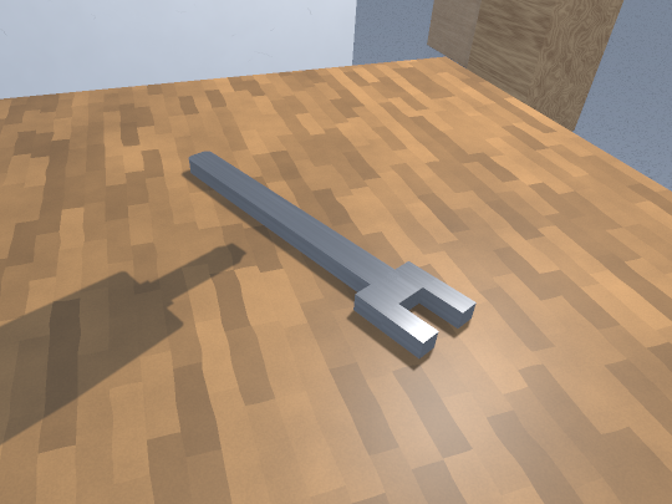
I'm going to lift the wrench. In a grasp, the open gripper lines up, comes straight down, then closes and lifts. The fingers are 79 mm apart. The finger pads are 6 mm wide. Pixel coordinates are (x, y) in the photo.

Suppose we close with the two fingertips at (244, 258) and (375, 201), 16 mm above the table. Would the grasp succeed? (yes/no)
no
